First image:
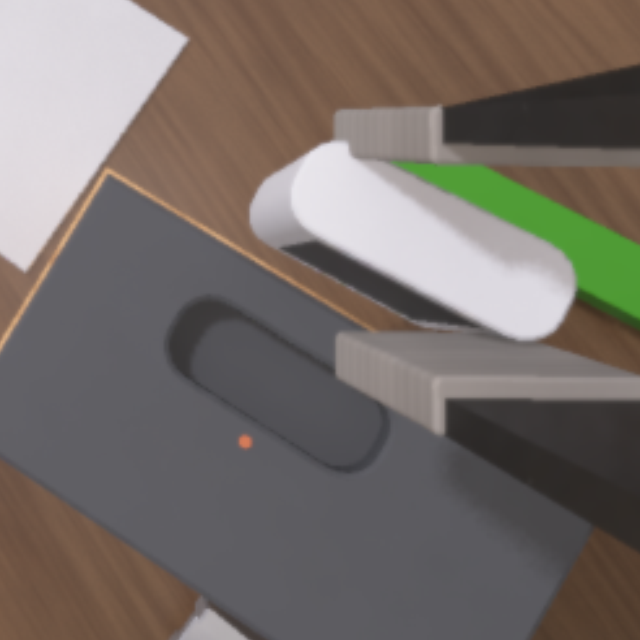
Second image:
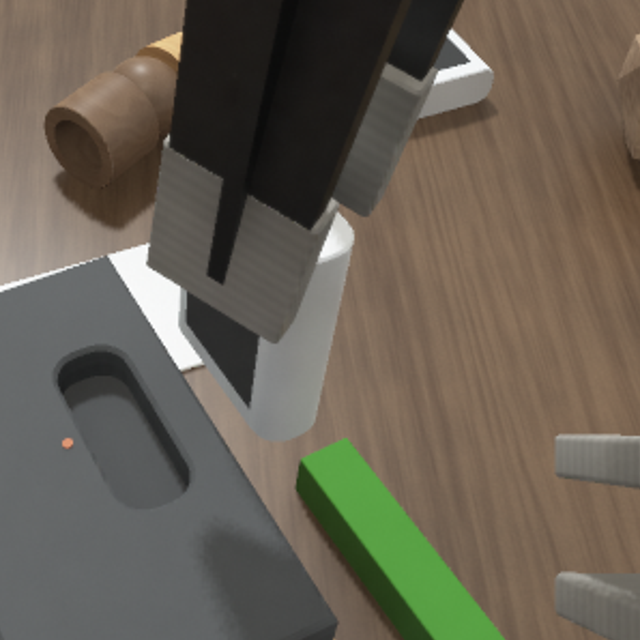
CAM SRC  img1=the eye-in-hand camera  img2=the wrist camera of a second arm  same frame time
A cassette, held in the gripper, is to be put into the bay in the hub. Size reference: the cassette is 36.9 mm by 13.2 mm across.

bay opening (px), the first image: [278, 385]
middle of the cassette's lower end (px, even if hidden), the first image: [357, 248]
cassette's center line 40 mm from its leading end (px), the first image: [416, 240]
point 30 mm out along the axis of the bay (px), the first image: [303, 403]
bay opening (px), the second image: [121, 423]
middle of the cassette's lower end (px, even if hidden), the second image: [244, 368]
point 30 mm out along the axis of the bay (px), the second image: [115, 316]
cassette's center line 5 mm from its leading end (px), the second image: [246, 352]
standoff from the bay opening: 1 mm
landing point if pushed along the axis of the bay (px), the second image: [244, 373]
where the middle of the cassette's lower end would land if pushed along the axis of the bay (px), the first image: [355, 248]
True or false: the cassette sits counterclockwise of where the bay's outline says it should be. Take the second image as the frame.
True.
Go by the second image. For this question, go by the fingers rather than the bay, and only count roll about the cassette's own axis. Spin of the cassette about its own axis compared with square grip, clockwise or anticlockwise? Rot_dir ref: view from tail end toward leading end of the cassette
clockwise
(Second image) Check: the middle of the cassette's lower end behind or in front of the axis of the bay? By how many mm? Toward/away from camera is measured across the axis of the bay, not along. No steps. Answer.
behind, 13 mm
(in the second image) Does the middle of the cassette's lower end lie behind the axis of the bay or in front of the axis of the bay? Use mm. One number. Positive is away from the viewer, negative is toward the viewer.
+13
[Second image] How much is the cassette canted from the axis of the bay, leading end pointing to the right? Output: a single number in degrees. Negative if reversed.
-1
